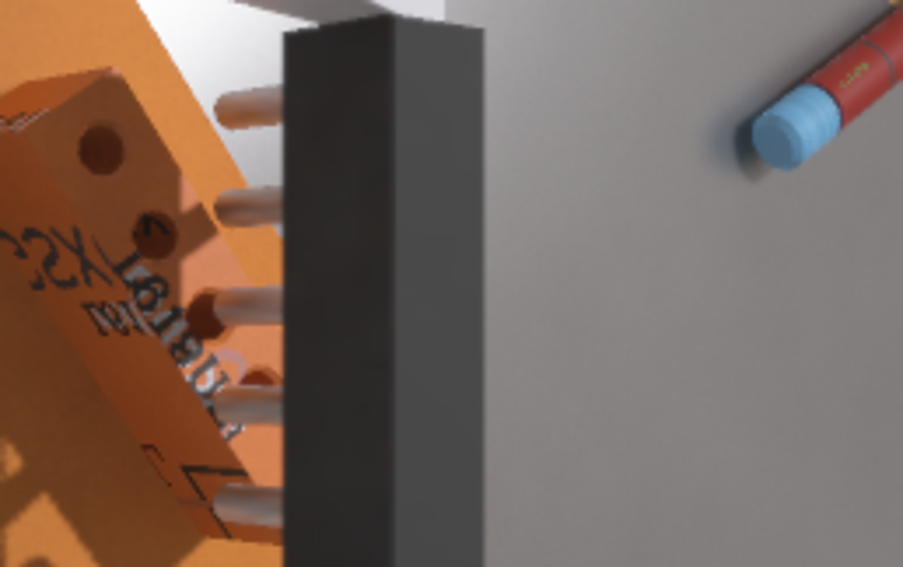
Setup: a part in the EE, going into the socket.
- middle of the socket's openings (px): [210, 316]
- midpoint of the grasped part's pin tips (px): [230, 306]
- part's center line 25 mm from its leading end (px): [429, 302]
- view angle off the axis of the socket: 33°
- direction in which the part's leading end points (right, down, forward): [-0.77, 0.00, 0.64]
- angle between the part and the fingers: 66°
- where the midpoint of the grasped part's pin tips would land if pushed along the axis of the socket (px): [220, 307]

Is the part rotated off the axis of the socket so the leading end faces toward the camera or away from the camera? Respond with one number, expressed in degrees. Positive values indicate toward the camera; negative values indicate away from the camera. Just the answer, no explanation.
0

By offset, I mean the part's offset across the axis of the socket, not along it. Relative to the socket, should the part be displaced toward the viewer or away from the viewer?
Toward the viewer

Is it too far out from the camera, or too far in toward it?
Too far out from the camera, 1 mm.

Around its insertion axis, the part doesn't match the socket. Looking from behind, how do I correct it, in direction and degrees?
Counter-clockwise by 36°

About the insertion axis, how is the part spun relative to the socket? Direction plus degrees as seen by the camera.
CW 36°
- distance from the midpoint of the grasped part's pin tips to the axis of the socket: 1 mm
